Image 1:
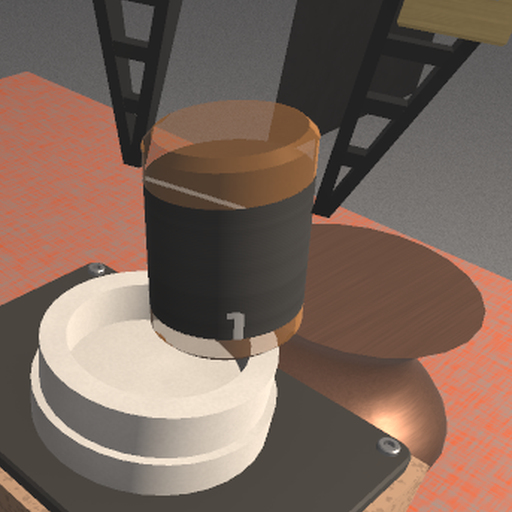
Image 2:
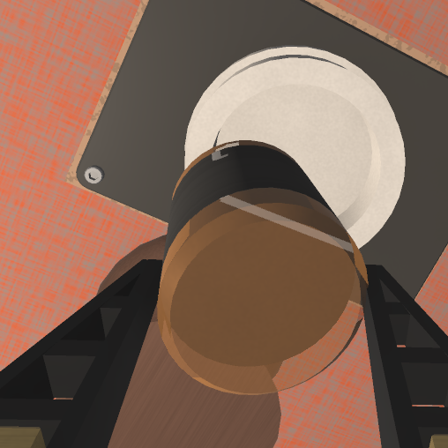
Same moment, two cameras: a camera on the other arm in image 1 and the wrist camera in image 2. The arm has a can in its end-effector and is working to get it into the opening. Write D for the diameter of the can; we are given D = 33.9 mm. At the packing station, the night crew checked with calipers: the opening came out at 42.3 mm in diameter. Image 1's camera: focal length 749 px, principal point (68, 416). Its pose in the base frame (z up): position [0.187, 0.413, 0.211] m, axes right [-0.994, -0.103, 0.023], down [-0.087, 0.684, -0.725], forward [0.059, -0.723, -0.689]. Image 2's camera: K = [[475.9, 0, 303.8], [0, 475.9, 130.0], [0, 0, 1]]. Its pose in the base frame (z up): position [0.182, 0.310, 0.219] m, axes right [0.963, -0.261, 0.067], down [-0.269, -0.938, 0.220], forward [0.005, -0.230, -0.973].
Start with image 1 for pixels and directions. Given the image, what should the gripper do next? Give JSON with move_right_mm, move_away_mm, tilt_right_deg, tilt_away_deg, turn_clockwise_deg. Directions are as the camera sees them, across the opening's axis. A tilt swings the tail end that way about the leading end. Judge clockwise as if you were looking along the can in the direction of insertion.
{"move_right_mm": -14.4, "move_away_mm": -6.2, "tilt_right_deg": 9, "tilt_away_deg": -1, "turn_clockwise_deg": 0}

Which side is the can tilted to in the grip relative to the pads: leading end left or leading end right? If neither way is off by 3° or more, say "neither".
right

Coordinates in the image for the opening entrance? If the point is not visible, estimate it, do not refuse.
(158, 336)

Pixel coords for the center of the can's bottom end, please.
(224, 321)

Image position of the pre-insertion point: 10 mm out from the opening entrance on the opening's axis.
(162, 300)

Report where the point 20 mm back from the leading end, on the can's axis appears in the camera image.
(226, 242)

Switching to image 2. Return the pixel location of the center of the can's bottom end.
(243, 205)

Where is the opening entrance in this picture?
(296, 169)

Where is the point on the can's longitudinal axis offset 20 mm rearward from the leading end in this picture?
(252, 241)

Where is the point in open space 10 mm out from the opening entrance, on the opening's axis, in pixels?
(298, 182)

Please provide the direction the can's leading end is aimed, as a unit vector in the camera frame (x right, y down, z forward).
[-0.22, -0.22, 0.95]

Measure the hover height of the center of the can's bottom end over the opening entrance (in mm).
2.4

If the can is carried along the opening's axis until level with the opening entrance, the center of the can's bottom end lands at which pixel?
(243, 201)

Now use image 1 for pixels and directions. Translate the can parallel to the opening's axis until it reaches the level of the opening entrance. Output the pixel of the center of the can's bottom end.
(222, 329)
